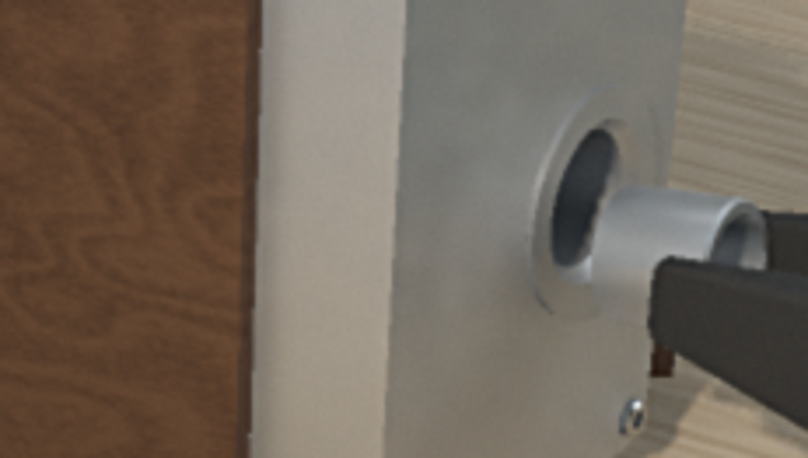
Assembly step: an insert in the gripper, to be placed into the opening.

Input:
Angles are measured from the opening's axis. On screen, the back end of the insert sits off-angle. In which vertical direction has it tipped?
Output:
Up
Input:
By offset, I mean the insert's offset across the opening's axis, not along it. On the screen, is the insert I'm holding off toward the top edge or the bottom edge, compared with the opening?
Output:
bottom
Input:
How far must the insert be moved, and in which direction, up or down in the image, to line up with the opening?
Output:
5.7 mm up
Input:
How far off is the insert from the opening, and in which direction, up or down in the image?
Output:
5.7 mm down
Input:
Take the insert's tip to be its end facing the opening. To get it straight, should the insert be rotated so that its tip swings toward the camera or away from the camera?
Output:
Toward the camera
